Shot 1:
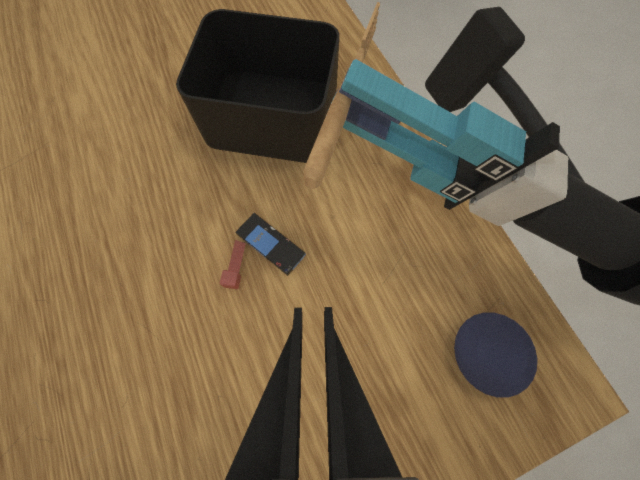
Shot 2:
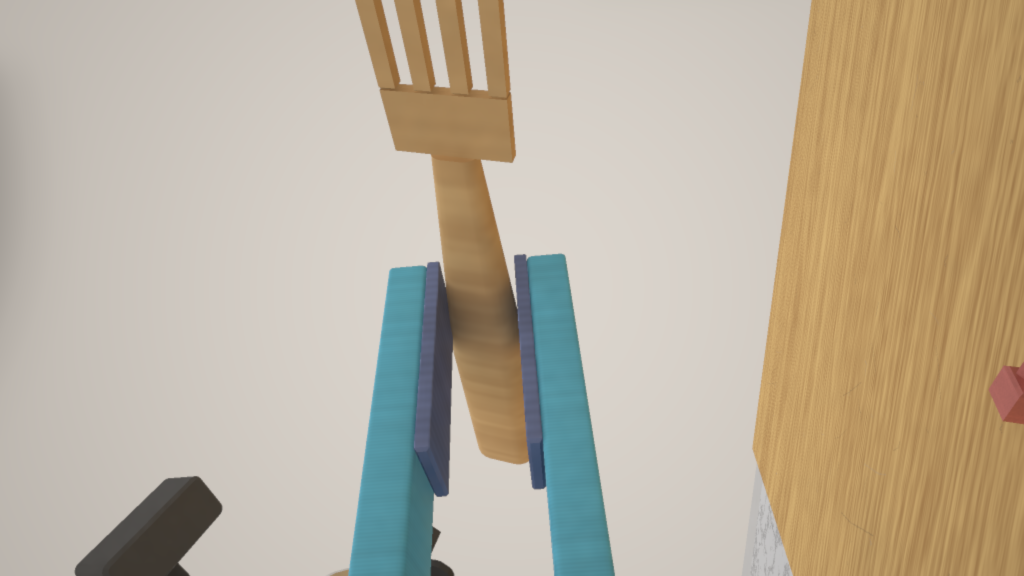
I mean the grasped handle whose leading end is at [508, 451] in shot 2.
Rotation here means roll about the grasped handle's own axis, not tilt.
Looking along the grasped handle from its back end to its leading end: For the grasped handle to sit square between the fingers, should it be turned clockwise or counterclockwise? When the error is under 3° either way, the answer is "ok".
counterclockwise
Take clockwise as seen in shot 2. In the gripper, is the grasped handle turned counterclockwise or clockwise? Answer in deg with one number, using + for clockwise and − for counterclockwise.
18
